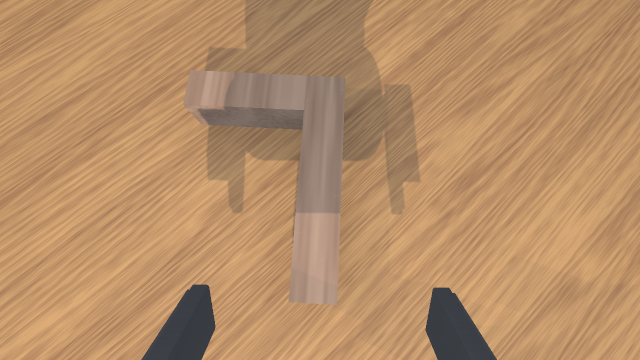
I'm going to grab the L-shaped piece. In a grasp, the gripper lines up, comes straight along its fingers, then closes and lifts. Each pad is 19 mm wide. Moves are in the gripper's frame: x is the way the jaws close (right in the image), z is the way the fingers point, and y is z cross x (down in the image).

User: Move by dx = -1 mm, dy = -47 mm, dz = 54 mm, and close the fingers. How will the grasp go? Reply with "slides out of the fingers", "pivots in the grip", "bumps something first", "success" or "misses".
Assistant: success
